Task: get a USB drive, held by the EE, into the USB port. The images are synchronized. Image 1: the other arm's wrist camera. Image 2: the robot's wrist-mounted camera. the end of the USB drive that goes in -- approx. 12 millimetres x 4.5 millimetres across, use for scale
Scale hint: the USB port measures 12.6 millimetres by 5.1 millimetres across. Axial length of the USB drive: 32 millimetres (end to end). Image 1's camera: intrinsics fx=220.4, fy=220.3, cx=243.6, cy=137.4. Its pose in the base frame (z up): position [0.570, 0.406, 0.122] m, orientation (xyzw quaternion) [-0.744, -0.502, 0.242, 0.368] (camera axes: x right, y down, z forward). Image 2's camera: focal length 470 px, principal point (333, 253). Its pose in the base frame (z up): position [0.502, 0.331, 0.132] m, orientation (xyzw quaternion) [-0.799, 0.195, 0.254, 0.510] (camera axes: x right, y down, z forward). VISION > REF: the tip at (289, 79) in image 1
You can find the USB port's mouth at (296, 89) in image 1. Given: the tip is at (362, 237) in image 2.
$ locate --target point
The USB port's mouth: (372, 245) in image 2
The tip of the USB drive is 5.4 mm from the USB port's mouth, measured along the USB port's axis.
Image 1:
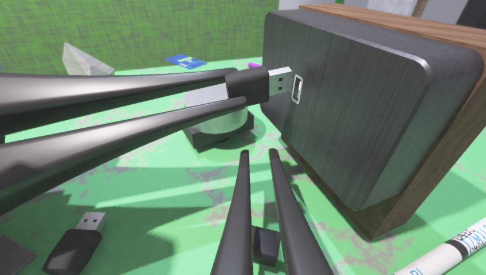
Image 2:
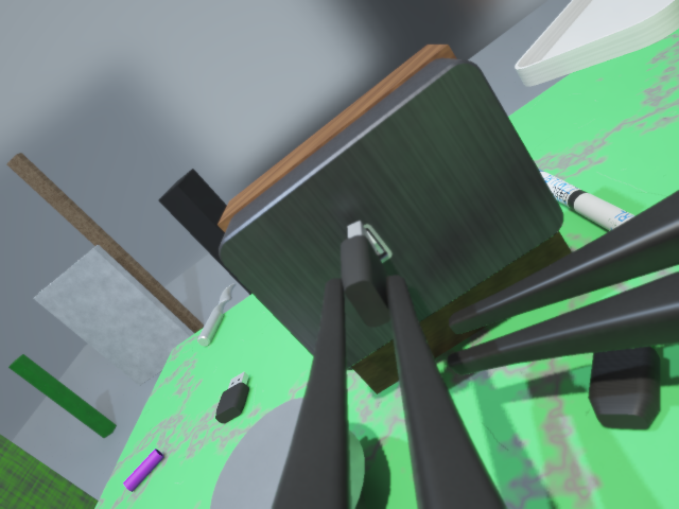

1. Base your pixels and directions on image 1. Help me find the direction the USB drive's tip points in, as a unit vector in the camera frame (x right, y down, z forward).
[0.97, -0.23, 0.10]
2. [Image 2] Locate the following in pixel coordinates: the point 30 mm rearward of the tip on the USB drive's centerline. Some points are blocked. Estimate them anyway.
(368, 299)
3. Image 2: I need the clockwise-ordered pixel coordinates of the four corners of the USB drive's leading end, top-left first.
(347, 225), (360, 220), (376, 248), (364, 253)
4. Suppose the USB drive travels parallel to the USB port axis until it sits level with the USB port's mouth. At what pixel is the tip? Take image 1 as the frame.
(298, 77)
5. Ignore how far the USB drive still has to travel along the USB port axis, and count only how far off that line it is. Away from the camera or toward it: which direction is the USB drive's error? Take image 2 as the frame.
Toward the camera.
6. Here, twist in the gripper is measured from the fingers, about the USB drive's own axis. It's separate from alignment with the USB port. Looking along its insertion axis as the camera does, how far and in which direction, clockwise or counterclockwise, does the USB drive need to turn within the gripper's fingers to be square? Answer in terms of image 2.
It needs to turn 24° clockwise in the fingers.
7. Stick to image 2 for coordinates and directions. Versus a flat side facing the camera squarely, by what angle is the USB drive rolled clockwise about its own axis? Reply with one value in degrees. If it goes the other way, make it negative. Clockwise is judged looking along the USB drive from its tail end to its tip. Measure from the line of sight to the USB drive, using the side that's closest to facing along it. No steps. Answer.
-21
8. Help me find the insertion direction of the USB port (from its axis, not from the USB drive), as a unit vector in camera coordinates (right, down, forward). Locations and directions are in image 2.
[-0.05, -0.40, 0.91]
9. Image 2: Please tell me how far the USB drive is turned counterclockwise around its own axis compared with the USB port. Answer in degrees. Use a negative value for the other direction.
-9
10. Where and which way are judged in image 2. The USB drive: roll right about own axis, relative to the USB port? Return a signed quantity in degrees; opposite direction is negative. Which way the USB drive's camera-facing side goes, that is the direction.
9
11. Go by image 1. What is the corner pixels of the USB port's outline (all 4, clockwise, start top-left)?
(296, 76), (301, 80), (297, 102), (292, 98)
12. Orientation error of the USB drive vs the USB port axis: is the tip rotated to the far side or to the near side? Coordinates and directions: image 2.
Near side
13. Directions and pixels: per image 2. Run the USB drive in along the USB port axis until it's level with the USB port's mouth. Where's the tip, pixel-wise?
(360, 231)
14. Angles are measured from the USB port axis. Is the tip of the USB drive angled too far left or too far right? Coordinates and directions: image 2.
Too far right
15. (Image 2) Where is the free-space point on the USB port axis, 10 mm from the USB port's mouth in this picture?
(376, 257)
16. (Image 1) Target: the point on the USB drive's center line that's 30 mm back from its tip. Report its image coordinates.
(231, 91)
